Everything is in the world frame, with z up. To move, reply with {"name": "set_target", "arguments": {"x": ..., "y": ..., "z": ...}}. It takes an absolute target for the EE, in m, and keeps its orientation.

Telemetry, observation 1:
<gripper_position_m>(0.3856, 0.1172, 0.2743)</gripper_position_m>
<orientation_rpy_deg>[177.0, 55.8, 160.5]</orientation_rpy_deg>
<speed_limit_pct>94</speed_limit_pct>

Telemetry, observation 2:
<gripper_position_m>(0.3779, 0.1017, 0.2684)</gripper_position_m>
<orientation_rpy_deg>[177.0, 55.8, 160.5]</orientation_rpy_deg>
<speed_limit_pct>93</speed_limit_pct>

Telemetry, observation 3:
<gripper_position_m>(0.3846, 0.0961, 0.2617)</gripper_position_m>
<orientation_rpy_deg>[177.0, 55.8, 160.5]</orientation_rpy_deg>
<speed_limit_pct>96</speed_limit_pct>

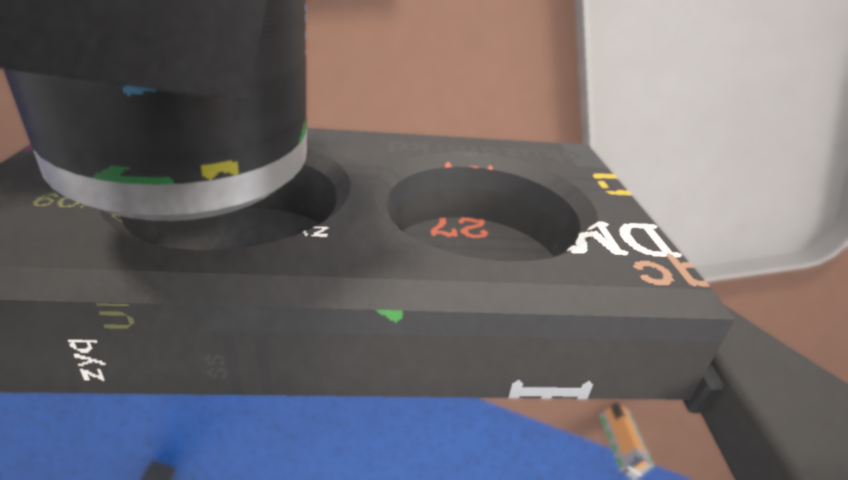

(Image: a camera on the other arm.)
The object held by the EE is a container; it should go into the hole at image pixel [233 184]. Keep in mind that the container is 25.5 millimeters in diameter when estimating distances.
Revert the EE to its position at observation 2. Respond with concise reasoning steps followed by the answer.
Now at (0.3846, 0.0961, 0.2617)
Move by (-0.0067, 0.0056, 0.0067)
x: 0.3846 - 0.0067 = 0.3779
y: 0.0961 + 0.0056 = 0.1017
z: 0.2617 + 0.0067 = 0.2684
So: {"name": "set_target", "arguments": {"x": 0.3779, "y": 0.1017, "z": 0.2684}}
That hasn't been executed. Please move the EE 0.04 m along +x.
{"name": "set_target", "arguments": {"x": 0.4246, "y": 0.0961, "z": 0.2617}}
